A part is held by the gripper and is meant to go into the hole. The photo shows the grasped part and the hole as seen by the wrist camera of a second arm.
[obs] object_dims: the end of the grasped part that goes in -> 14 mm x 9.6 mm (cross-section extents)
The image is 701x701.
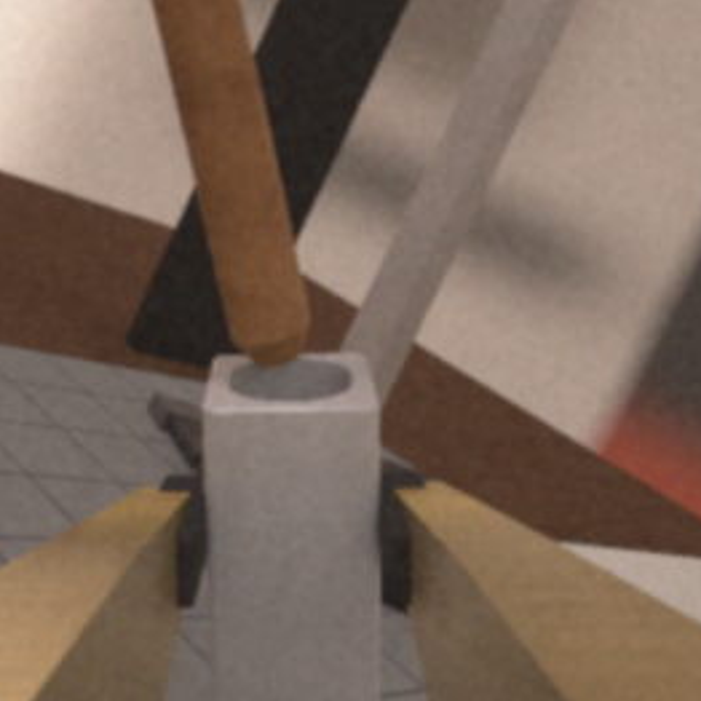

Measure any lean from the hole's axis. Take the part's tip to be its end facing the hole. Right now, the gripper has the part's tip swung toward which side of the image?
Right
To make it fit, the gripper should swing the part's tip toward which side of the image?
Left
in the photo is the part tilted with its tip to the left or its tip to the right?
right
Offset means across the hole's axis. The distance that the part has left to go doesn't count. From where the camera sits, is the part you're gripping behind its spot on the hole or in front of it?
Behind
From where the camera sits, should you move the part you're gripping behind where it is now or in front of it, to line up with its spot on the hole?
In front
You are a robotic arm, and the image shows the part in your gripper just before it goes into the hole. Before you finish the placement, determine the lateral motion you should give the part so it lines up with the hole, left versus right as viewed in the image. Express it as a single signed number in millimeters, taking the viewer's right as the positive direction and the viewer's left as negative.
+1 mm
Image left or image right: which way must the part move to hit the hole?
Image right
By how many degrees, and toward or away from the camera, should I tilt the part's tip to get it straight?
5.1 degrees, toward the camera.
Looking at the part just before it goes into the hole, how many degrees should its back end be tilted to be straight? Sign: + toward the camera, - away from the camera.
-5.1°
